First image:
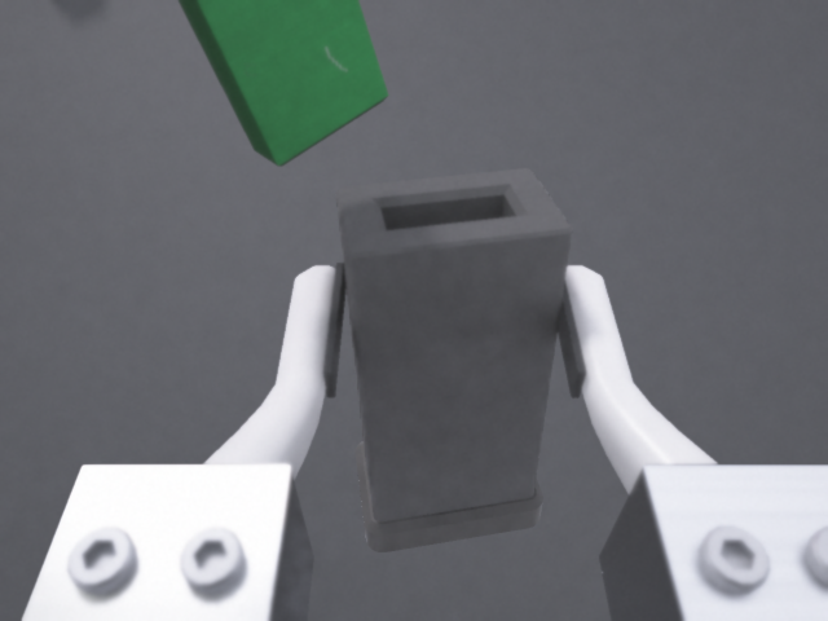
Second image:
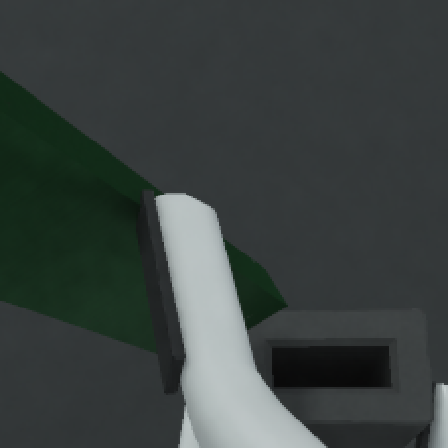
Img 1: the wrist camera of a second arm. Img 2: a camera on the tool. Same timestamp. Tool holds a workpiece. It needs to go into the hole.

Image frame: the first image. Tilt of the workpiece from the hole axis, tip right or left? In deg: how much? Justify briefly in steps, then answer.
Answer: Tip at (323, 127)
10 mm back along its center line: (287, 38)
If it were straight, that would be at (312, 30)
The difference has a component of 24.7 px left
At about 10.22 px/mm, that's 24.7 / 10.22 = 2.4 mm
Its rear end leans asin(2.4 / 10) = 14° that way, so its tip points right
Answer: Right, 14°
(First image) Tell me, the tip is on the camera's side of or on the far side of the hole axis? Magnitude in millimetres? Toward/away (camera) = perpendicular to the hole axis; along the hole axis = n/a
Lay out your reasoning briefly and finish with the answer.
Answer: Tip at (323, 127), hole at (448, 206)
Gap along the axis ≈ 8.7 mm
Pushed straight in, it lands at (331, 198)
Its miss has a component of 13.3 px away from the camera
Scale that way ≈ 4.26 px/mm
Offset = 13.3 / 4.26 = 3.1 mm
Answer: Far side, 3.1 mm
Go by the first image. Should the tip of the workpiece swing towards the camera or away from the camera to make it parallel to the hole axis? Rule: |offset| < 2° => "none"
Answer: Towards
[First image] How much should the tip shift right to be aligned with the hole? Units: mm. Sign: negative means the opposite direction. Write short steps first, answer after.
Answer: Tip at (323, 127), hole at (448, 206)
Gap along the axis ≈ 8.7 mm
Pushed straight in, it lands at (331, 198)
Its miss has a component of 115.7 px left
Scale that way ≈ 8.7 px/mm
Offset = 115.7 / 8.7 = 13.3 mm
Answer: 13.3
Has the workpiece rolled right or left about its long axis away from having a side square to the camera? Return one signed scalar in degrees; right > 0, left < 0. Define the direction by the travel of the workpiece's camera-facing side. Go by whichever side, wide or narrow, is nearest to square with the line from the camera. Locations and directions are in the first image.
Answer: 22
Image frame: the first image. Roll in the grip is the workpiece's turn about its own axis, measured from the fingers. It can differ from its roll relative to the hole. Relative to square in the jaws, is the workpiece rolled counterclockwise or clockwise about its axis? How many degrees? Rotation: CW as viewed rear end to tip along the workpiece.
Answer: Counterclockwise, 26°
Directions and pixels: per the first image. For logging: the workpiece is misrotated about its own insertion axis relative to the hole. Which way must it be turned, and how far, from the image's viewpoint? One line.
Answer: clockwise 28 degrees
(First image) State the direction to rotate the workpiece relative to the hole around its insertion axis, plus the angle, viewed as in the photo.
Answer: clockwise, 28°
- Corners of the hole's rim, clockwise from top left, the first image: (379, 201), (504, 188), (518, 212), (386, 226)
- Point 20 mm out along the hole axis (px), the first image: (449, 19)
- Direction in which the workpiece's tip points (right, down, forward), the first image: [0.26, 0.67, 0.69]
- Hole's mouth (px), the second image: (330, 365)
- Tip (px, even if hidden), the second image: (228, 318)
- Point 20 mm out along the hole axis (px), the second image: (342, 331)
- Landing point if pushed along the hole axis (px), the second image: (230, 333)
